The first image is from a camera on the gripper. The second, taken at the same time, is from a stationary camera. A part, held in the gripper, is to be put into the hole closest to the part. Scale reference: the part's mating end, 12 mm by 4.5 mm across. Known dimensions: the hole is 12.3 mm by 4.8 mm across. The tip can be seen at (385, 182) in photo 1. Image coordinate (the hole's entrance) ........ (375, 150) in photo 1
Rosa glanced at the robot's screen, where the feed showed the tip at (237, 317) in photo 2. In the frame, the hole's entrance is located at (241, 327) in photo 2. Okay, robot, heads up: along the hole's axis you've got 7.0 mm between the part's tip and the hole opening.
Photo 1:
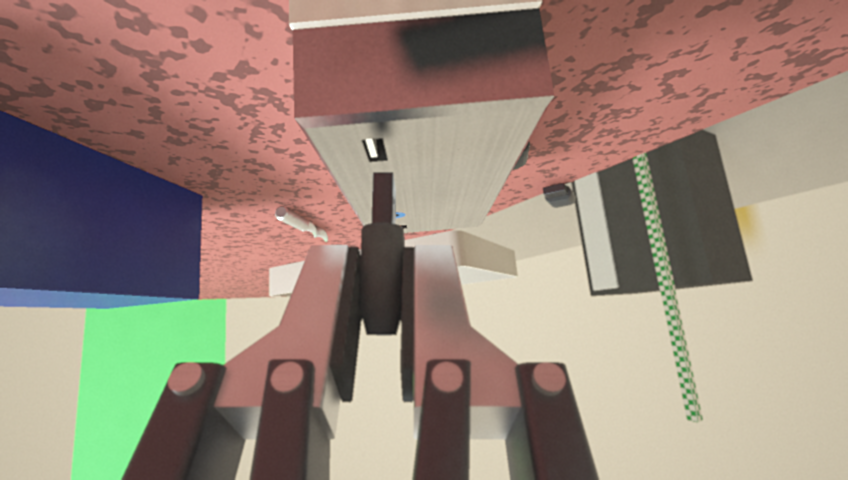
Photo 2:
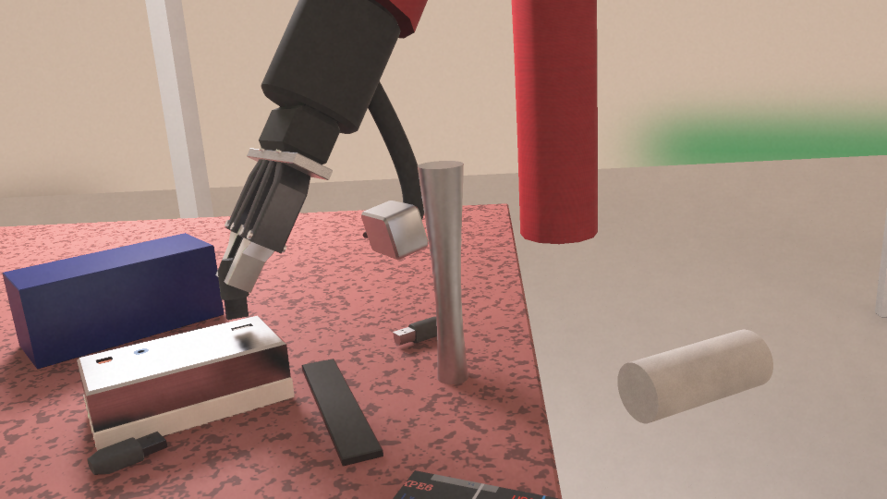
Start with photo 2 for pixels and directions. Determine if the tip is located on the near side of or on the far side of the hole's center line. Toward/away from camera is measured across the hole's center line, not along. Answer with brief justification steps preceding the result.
Photo 2: tip at (237, 317), hole at (241, 327)
Photo 1: tip at (385, 182), hole at (375, 150)
Let g be the gap along the axis, d the offset away from photo 2's camera, and s the offset to the right in photo 2
s ≈ -1.6 mm
In photo 2 it looks 5.9 mm out along the axis: 0.94 g + 0.35 d = 5.9
In photo 1 it looks 1.7 mm across the axis (right is positive): -0.99 d + 0.12 s = 1.7
Solving: g = 7.0 mm, d = -1.9 mm
Final answer: Near side

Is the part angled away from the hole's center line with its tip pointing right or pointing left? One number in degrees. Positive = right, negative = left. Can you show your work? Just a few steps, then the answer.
Tip at (237, 317)
30 mm back along its center line: (231, 266)
If it were straight, that would be at (230, 267)
The difference has a component of 1.7 px right
At about 1.84 px/mm, that's 1.7 / 1.84 = 0.9 mm
Its back end leans asin(0.9 / 30) = 2° that way, so its tip points left
Final answer: -2

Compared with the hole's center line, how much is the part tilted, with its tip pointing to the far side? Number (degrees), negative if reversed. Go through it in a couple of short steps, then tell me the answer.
Tip at (237, 317)
30 mm back along its center line: (231, 266)
If it were straight, that would be at (230, 267)
The difference has a component of 1.3 px to the far side
At about 0.49 px/mm, that's 1.3 / 0.49 = 2.7 mm
Its back end leans asin(2.7 / 30) = 5° that way, so its tip points to the near side
Final answer: -5

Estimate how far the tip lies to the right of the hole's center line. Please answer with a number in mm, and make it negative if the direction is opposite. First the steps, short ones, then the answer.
Tip at (237, 317), hole at (241, 327)
Gap along the axis ≈ 7.0 mm
Pushed straight in, it lands at (239, 328)
Its miss has a component of 2.9 px left
Scale that way ≈ 1.8 px/mm
Offset = 2.9 / 1.8 = 1.6 mm
Final answer: -1.6

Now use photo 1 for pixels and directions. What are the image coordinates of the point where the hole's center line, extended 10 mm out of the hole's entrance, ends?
(378, 192)

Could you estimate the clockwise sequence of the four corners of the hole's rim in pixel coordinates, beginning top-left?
(361, 139), (383, 137), (388, 160), (369, 162)

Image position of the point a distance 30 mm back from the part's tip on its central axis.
(382, 314)

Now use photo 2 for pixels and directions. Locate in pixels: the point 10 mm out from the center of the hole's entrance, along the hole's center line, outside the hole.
(239, 311)

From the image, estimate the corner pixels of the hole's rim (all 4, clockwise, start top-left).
(230, 328), (251, 323), (253, 325), (232, 331)

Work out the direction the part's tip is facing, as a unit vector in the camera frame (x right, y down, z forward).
[0.05, 0.98, 0.19]

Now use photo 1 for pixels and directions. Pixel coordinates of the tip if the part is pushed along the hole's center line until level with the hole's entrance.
(383, 154)

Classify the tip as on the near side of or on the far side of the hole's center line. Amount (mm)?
Far side, 1.9 mm

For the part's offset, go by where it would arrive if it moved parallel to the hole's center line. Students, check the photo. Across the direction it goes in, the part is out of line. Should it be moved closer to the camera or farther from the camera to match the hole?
Closer
